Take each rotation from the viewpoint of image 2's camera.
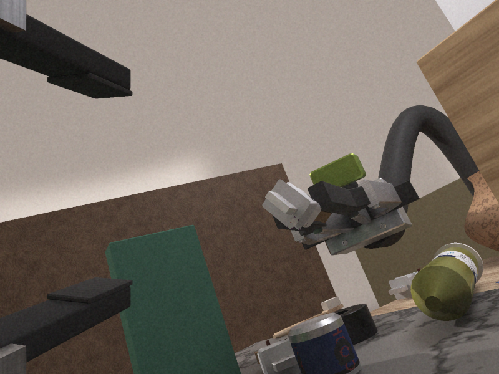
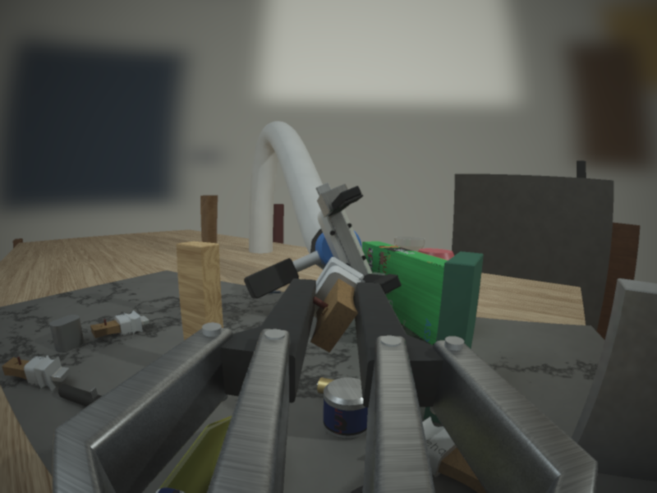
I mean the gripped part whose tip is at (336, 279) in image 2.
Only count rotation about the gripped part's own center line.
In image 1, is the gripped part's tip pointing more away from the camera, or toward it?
toward

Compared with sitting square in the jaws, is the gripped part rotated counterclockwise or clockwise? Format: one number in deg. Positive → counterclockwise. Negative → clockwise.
-29
